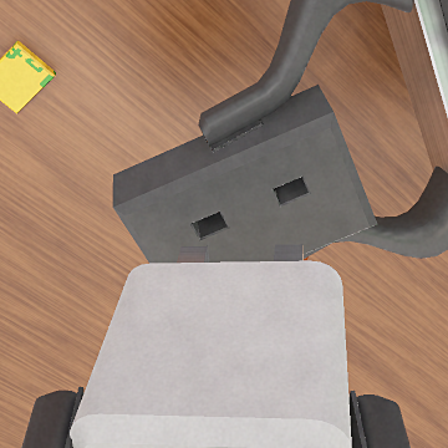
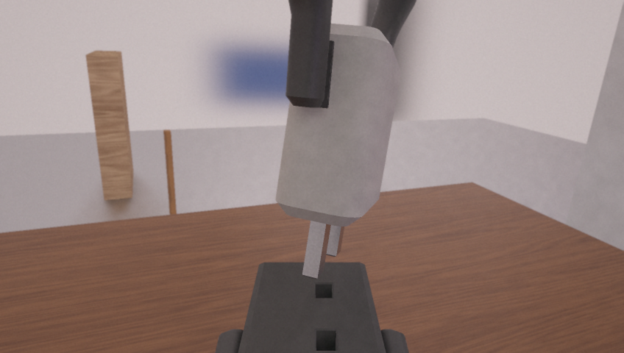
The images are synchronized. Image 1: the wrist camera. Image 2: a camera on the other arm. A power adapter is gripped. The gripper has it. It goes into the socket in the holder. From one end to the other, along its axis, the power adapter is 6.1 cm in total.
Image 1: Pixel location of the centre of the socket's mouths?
(250, 209)
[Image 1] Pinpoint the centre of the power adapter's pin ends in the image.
(242, 251)
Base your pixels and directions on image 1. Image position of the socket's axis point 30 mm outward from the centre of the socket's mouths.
(273, 292)
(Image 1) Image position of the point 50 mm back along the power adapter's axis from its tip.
(215, 424)
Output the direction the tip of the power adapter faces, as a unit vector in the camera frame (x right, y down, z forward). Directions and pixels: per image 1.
[0.14, -0.46, 0.88]
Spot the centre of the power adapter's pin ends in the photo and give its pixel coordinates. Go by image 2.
(323, 263)
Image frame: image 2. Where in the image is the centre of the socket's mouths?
(325, 312)
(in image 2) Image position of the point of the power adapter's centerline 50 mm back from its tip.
(351, 86)
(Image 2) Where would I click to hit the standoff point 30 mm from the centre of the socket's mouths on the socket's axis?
(326, 214)
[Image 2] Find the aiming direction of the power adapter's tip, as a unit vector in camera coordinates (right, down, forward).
[-0.15, 0.98, 0.11]
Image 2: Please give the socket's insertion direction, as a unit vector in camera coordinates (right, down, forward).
[0.00, 0.95, 0.31]
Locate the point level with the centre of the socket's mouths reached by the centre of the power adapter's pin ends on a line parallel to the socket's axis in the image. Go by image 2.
(322, 302)
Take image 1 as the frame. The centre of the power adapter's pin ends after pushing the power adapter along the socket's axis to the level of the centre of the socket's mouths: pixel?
(233, 217)
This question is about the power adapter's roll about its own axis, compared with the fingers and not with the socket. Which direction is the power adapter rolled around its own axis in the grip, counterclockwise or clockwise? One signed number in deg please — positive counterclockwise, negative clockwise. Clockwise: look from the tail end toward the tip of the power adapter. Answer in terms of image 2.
6.9
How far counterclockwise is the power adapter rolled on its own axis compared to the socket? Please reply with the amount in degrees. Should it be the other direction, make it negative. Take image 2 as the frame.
-16.8
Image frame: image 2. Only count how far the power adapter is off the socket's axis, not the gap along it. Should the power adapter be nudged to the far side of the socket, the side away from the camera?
No
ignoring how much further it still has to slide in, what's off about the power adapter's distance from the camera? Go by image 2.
it's too far
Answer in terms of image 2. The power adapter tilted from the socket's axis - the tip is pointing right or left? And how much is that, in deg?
left, 8.3°
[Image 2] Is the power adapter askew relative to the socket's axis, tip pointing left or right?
left
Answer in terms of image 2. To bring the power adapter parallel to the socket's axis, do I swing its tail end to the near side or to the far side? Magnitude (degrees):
near side, 11.9°
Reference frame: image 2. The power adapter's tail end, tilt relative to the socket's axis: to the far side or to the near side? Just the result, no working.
far side
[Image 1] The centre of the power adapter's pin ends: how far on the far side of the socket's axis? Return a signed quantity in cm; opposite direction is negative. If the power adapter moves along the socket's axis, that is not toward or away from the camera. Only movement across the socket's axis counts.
0.1
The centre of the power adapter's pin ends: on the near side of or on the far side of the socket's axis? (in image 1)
far side
